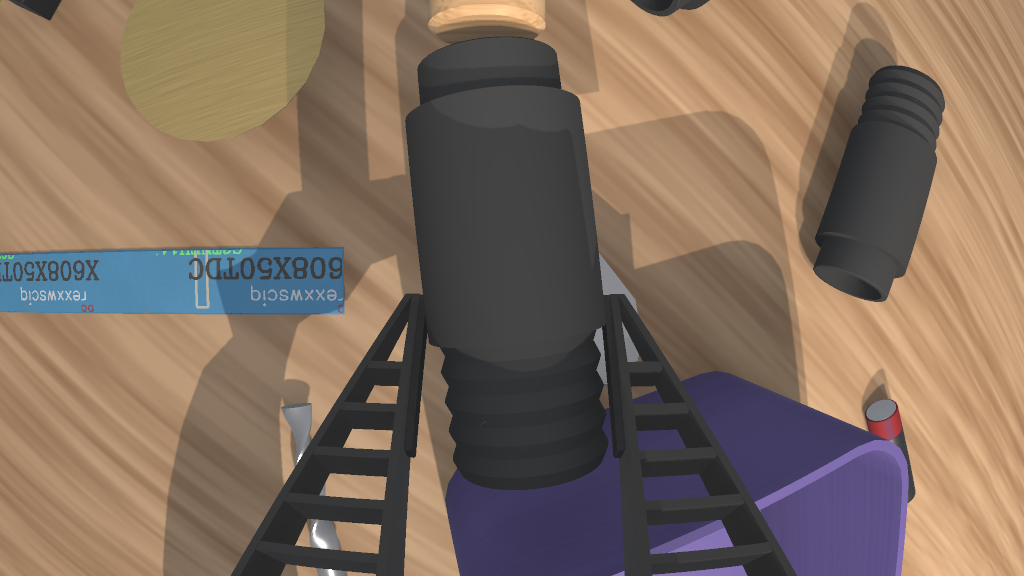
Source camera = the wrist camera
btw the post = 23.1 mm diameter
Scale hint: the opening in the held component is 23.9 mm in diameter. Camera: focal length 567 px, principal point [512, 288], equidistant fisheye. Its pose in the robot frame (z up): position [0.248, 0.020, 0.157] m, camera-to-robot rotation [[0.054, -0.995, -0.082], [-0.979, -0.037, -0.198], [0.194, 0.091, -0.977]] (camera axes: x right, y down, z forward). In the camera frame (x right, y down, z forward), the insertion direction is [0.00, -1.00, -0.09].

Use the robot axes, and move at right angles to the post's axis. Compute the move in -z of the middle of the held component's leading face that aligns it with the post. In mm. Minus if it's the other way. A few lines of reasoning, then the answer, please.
Move right ≈ -0.1 mm, along [0.05, -0.99, 0.15]
Move away from the camera ≈ -3.0 mm, along [0.01, -0.15, -0.99]
z: -0.1 × 0.15 + -3.0 × -0.99 = 3.0 mm
=> -3.0
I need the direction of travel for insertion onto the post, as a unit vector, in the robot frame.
[1.00, 0.05, 0.00]
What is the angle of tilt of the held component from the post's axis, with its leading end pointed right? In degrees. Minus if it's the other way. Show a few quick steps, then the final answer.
Leading end at [487, 63]
50 mm back along its center line: [515, 313]
If it were straight, that would be at [486, 313]
The difference has a component of 28.3 px right
At about 5.13 px/mm, that's 28.3 / 5.13 = 5.5 mm
Its tail end leans asin(5.5 / 50) = 6° that way, so its leading end points left
=> -6
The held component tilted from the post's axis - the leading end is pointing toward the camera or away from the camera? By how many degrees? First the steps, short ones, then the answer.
If it were straight, the held component would be seen about 73° from end-on
It's seen about 70° from end-on
Its tail end leans 73 - 70 = 3° toward the camera, so its leading end points away from the camera
=> Away, 3°
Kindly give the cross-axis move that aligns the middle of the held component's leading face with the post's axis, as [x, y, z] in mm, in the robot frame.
[0.0, 0.6, 2.9]
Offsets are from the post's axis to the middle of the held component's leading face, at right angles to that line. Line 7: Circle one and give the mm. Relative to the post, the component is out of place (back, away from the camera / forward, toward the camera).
Back, away from the camera, 3.0 mm
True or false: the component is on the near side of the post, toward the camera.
False
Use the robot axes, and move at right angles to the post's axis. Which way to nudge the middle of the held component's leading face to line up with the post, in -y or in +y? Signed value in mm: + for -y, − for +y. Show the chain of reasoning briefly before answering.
Move right ≈ -0.1 mm, along [0.05, -0.99, 0.15]
Move away from the camera ≈ -3.0 mm, along [0.01, -0.15, -0.99]
y: -0.1 × -0.99 + -3.0 × -0.15 = 0.5 mm
=> -0.5
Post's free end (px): [486, 33]
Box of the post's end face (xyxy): [435, 14, 537, 48]
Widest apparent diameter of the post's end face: 102 px
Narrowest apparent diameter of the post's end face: 34 px
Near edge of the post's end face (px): [486, 14]
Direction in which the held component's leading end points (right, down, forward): [-0.11, -0.99, -0.05]
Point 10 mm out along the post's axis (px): [486, 80]
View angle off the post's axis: 70°
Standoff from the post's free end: 5.4 mm
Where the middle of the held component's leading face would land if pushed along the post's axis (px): [487, 38]
